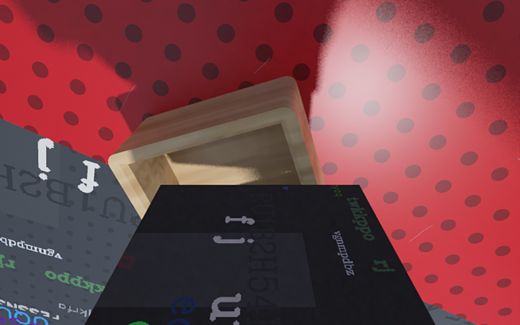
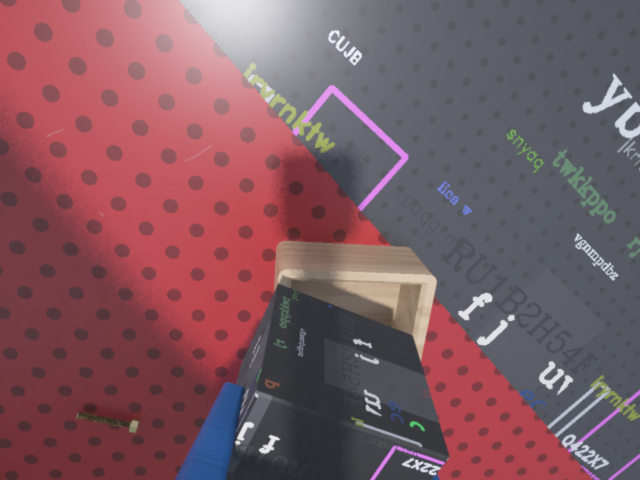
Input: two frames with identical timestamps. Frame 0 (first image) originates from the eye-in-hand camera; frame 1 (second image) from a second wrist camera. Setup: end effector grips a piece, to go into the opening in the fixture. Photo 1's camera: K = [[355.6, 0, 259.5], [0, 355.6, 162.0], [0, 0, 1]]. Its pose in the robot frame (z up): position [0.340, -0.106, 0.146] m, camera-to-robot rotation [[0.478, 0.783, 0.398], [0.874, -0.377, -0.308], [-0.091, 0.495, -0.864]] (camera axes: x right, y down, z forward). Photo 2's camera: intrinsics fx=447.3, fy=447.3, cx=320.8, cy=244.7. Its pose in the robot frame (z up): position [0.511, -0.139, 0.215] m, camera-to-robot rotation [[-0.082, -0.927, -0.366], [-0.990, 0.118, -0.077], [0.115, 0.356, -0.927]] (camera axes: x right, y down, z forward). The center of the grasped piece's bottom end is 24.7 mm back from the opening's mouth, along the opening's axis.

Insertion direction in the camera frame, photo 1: [0.09, -0.50, 0.86]
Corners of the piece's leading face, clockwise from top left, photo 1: [164, 185], [355, 185], [342, 289], [177, 289]
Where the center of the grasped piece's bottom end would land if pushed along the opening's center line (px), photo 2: [318, 318]
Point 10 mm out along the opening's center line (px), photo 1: [216, 212]
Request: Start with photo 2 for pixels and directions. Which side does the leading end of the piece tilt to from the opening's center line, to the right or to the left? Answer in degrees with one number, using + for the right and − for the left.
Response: 8
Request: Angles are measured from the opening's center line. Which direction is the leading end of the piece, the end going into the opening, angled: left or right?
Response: right
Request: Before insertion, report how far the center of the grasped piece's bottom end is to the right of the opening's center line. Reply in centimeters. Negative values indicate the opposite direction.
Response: -1.41
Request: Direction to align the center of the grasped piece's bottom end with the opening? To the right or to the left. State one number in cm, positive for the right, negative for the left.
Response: 1.41
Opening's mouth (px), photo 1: [221, 196]
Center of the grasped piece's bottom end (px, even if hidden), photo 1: [259, 241]
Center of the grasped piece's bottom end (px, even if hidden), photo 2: [325, 348]
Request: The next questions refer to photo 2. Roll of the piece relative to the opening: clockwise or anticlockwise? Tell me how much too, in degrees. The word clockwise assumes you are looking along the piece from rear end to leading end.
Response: 18 degrees clockwise
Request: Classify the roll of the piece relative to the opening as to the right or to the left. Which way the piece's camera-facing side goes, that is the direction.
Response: Right
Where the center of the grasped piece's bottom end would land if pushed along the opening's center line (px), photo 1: [265, 196]
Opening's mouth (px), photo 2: [353, 327]
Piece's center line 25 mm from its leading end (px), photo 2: [325, 391]
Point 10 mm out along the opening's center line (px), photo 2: [357, 338]
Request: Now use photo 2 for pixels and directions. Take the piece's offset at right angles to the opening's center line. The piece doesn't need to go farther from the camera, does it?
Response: Yes, it does.
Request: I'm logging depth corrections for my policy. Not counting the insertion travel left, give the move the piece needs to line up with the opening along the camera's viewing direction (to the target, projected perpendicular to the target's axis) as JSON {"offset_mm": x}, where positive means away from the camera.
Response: {"offset_mm": 9.7}
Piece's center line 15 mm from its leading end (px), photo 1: [259, 274]
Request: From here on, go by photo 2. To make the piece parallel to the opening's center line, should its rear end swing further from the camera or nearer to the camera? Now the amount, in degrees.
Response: 1 degree nearer
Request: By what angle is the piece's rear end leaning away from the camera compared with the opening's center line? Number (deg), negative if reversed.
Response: 1
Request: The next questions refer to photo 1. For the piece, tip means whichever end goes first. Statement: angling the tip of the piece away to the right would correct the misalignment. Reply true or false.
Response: true
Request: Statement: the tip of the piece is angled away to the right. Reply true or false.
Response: false
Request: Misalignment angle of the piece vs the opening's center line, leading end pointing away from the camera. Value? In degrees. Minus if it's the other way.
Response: 6
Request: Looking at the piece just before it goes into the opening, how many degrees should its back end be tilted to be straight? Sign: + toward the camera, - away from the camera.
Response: -6°
